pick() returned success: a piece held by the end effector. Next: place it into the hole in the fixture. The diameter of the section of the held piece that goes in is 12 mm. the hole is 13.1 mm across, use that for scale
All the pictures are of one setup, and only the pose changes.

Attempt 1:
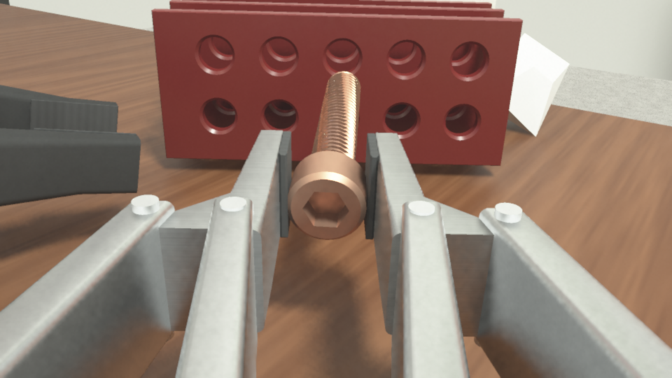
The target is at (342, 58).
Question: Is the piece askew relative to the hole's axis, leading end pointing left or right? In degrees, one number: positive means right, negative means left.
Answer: +3.8
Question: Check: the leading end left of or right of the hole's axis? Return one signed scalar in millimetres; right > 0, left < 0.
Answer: +0.1
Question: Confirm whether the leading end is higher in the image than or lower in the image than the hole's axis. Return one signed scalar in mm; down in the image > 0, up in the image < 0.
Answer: +4.5
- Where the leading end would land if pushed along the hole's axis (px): (342, 69)
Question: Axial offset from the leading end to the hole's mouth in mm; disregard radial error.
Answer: Can't tell exactly when looking along the axis: about 5 to 29 mm. A look from the side would help.

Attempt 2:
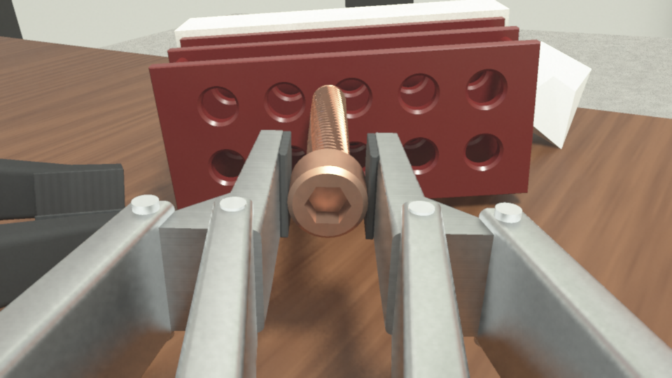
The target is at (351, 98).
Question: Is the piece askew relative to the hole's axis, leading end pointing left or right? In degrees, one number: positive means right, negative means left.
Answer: -0.2
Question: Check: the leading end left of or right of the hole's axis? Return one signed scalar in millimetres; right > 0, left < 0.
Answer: -8.2
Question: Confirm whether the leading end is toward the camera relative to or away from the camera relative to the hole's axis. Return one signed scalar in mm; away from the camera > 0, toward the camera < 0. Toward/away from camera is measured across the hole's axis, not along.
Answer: -1.8
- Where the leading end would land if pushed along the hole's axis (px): (328, 94)
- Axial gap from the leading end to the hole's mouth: 7.6 mm

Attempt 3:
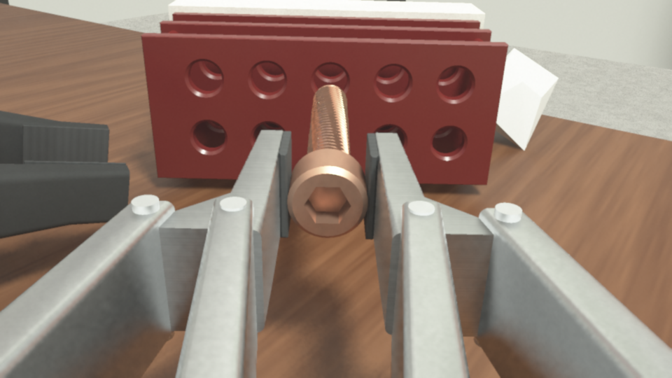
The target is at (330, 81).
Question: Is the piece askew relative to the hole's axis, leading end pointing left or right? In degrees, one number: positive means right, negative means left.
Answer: 0.0
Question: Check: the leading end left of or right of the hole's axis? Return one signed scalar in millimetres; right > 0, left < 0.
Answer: 0.0
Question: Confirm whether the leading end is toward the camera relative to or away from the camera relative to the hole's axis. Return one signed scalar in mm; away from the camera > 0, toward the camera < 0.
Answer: 0.0
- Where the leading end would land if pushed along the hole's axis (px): (330, 81)
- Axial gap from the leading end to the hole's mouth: 24.5 mm

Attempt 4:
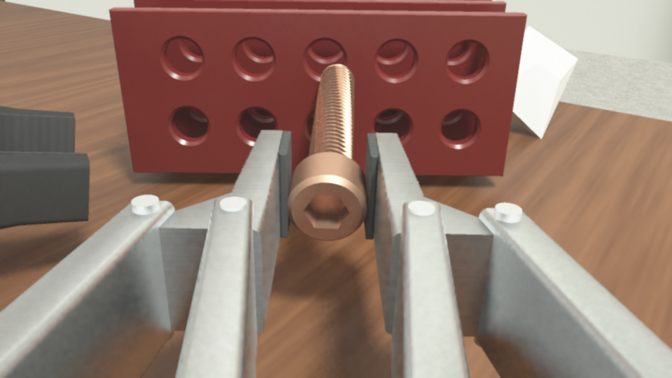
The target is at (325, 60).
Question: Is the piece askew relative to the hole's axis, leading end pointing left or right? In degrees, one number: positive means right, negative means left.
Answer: +2.0
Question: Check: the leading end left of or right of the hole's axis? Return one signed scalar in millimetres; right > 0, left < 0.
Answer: +4.2
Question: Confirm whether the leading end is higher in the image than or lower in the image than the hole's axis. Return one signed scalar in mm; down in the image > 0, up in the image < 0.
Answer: +6.4
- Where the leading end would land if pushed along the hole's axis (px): (337, 78)
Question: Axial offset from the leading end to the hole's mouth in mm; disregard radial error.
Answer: Can't tell exactly when looking along the axis: about 0 to 4 mm. A look from the side would help.

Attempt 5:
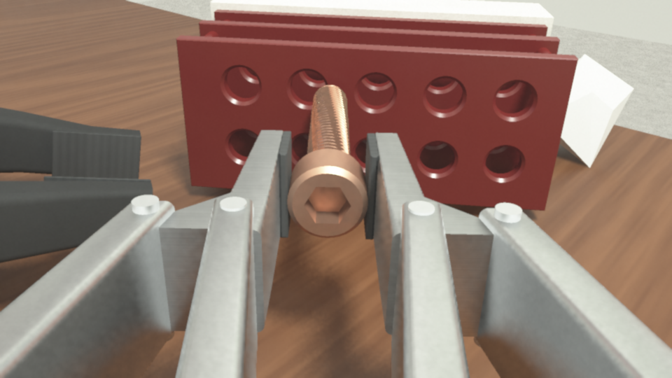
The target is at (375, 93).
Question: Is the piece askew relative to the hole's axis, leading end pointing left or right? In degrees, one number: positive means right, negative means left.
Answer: -5.4
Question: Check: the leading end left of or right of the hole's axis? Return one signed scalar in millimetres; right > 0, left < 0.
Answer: -15.1
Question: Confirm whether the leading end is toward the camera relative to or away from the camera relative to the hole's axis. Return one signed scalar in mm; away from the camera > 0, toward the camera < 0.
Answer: +4.4
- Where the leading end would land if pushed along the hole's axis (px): (331, 95)
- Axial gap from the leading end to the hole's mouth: 6.0 mm

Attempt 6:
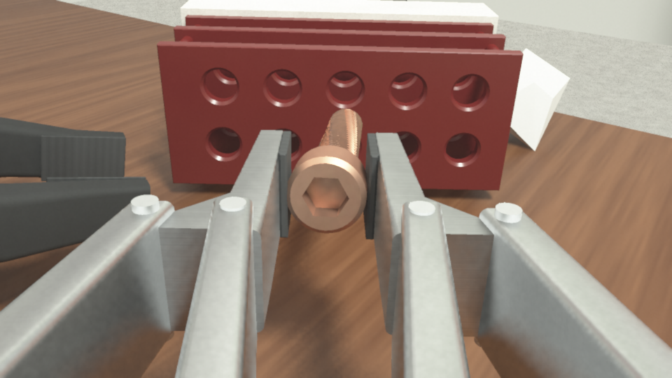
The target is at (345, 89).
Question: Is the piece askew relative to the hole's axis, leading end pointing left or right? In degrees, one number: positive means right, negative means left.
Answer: +3.8
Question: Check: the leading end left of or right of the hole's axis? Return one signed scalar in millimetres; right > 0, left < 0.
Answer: -0.4
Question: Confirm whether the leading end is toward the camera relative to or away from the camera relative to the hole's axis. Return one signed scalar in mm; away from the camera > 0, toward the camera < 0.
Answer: +4.5
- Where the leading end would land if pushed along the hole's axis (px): (344, 100)
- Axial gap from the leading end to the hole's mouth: 25.0 mm

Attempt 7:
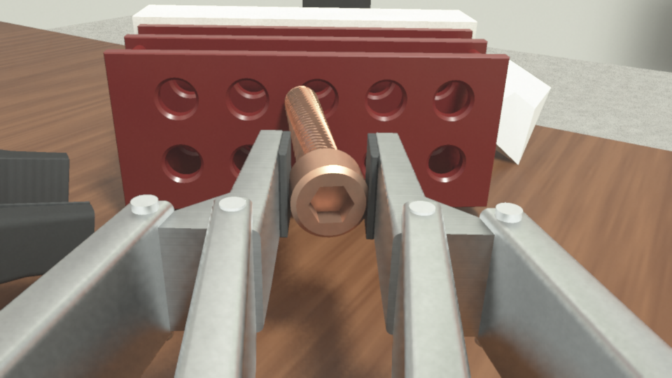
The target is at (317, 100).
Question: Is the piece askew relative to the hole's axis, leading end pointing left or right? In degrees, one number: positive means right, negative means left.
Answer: -4.4
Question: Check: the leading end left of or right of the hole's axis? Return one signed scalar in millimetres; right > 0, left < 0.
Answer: -5.7
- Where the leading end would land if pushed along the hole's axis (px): (301, 100)
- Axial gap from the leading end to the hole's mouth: 1.4 mm

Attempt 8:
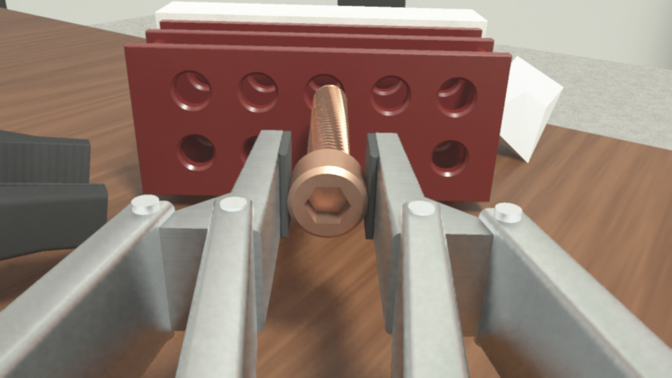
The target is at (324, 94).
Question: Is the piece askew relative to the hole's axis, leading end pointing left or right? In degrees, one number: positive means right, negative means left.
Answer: 0.0
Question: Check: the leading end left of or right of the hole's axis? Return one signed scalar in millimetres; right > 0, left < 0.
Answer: +2.1
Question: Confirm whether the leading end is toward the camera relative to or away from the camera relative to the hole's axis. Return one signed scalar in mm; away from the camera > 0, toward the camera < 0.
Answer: -0.9
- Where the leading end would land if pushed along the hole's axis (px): (330, 91)
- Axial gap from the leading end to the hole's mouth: 10.7 mm
